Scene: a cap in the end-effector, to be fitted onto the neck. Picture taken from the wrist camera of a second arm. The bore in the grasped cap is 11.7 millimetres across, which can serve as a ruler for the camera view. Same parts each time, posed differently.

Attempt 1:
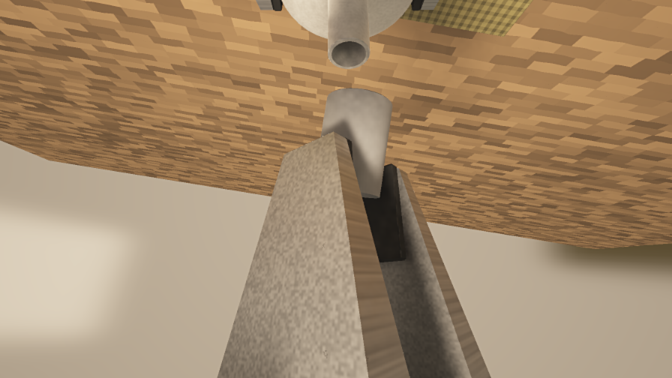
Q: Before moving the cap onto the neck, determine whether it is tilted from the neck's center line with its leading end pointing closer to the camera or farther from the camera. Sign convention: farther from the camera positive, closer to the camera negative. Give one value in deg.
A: -11

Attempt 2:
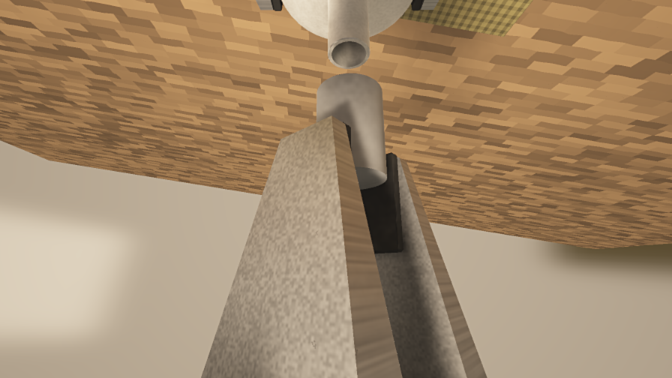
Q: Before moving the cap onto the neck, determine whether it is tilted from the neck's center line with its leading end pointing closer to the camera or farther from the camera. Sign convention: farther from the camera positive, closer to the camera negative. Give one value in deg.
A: 0
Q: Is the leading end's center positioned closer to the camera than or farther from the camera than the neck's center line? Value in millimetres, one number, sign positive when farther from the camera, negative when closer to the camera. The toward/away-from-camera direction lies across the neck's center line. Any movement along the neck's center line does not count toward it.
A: 0

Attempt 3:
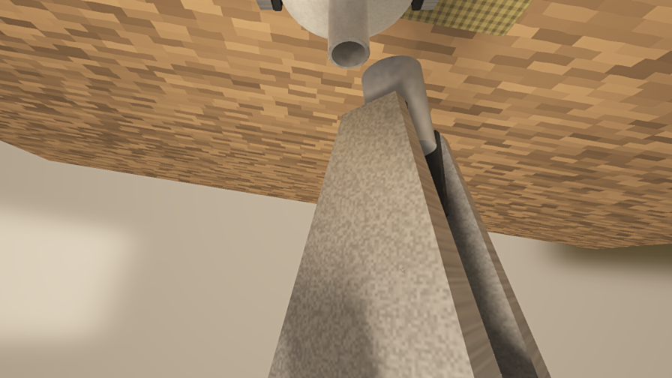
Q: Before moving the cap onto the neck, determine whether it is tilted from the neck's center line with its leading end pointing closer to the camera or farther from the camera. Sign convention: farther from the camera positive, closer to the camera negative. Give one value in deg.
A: -5
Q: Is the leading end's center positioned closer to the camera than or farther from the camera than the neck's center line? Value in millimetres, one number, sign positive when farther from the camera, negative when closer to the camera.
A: 6

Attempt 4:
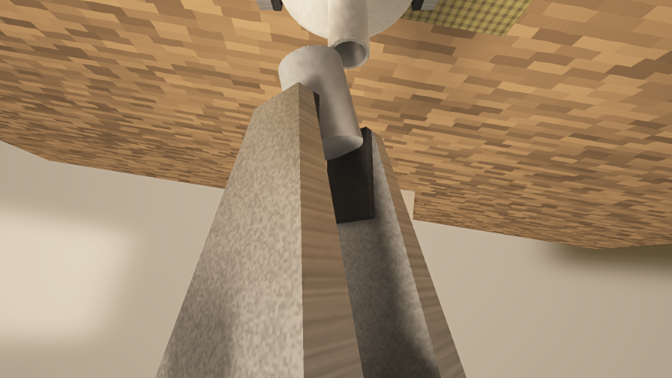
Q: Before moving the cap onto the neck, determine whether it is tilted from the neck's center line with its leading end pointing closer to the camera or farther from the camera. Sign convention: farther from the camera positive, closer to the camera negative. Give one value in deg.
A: -6
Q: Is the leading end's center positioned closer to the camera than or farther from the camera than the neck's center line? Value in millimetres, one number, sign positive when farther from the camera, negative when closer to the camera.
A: -1

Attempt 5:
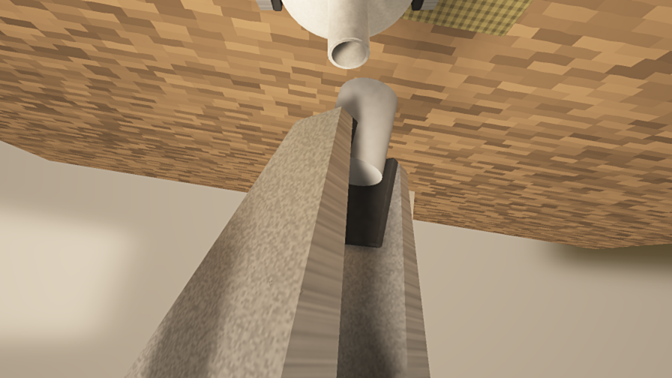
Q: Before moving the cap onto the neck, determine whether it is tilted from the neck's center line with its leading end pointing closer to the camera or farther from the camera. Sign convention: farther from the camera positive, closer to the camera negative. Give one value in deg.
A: 5
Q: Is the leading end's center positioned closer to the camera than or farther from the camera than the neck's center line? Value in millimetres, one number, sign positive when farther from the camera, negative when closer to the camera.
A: 6

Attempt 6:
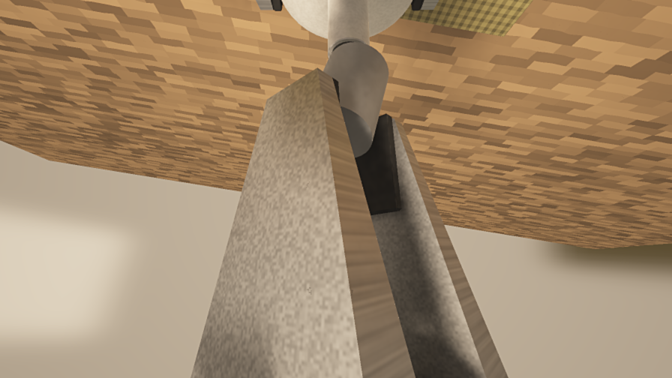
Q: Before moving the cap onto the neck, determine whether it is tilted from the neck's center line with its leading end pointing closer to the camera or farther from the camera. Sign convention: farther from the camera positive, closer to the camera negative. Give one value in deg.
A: 17
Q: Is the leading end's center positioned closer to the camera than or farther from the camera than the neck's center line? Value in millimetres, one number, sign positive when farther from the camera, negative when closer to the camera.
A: 1

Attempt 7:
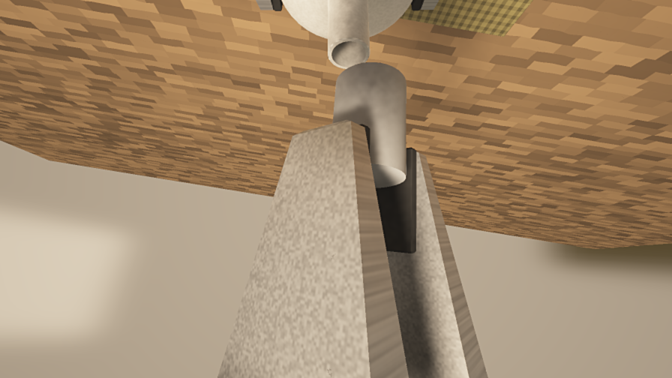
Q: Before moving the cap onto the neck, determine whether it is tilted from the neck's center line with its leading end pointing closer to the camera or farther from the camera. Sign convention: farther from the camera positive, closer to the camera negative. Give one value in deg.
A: -1
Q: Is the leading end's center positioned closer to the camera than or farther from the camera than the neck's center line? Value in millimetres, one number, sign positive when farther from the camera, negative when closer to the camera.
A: -4

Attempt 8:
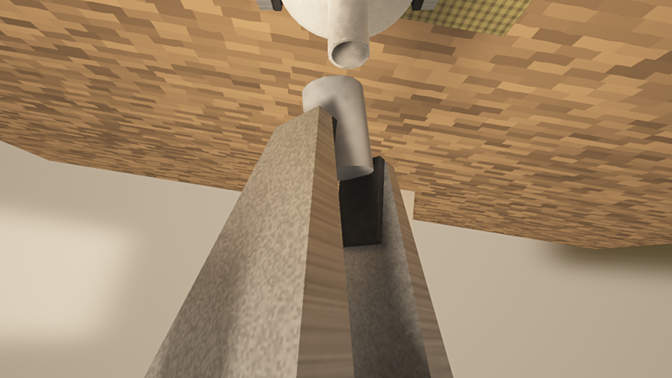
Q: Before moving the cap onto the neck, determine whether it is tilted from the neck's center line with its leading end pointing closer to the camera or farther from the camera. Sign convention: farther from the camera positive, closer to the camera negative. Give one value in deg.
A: -7
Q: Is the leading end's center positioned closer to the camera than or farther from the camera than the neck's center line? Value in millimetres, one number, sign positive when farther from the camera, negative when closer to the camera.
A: 4
